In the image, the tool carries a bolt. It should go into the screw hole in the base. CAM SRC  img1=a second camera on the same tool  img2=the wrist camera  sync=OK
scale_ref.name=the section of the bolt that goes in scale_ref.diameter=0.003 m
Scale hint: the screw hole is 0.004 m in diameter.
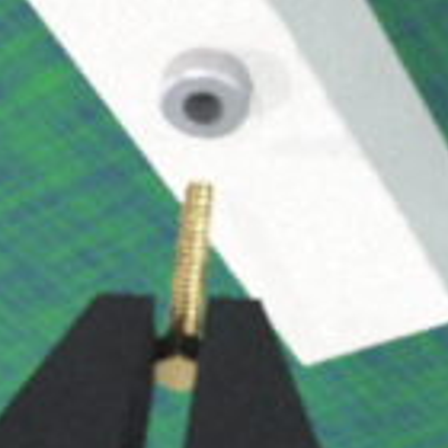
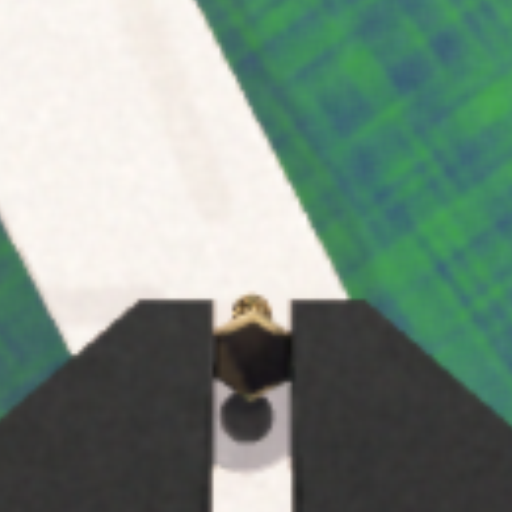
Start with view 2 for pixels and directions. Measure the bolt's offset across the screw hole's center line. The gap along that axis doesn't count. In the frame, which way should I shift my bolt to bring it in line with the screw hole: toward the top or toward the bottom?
bottom
